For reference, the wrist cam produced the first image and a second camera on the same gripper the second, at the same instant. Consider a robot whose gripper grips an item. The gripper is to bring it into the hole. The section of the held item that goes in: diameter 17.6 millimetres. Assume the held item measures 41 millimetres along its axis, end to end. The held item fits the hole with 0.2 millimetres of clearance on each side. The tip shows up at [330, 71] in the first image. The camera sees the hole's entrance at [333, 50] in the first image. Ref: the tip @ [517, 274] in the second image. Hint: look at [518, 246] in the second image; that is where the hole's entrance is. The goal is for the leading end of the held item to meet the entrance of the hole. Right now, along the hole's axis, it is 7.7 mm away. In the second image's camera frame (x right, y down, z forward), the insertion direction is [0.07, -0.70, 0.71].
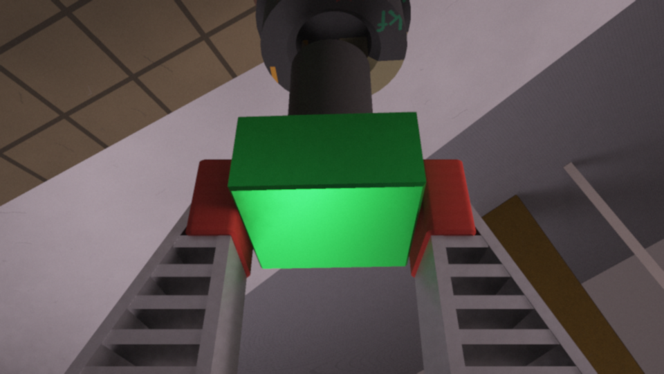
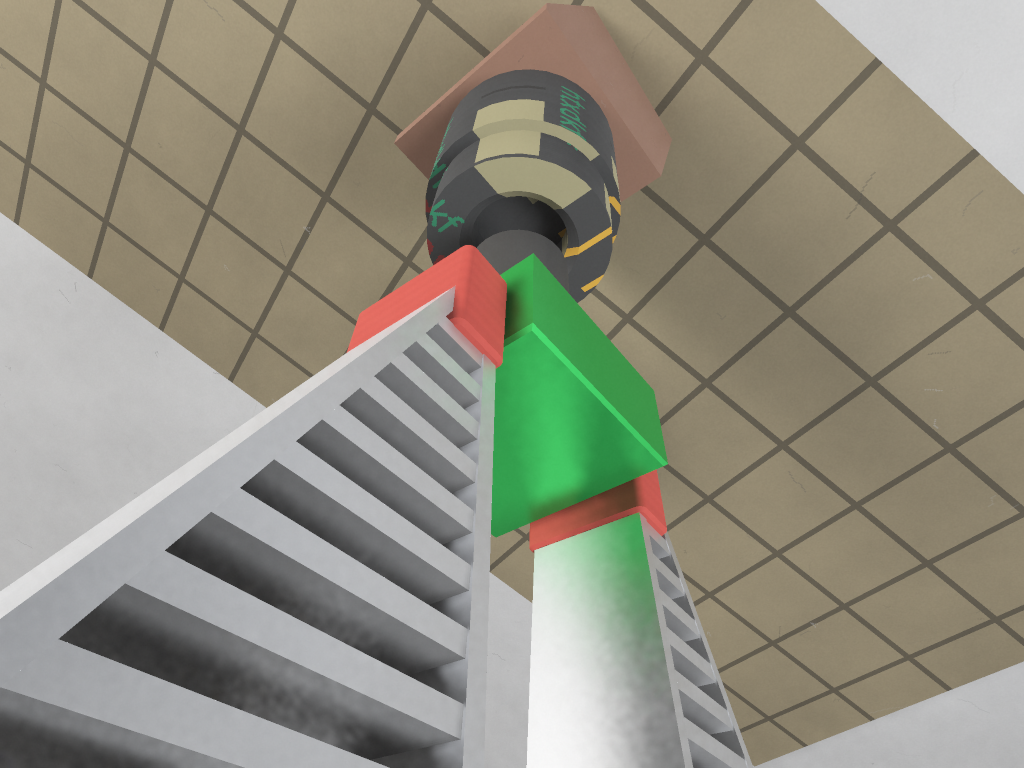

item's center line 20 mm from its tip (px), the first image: [330, 141]
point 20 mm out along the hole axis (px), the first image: [335, 112]
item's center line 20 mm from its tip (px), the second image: [514, 347]
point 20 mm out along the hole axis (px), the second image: [511, 313]
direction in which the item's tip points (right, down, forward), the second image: [0.03, -0.69, 0.73]
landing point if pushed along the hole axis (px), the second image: [520, 250]
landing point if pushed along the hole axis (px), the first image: [330, 49]

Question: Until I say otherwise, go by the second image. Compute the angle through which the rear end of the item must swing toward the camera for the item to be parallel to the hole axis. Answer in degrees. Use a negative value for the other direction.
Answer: -1

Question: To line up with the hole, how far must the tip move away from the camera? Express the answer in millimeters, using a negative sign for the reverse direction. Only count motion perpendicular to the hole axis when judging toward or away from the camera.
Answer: -0.8

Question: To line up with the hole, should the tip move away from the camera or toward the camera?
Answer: toward
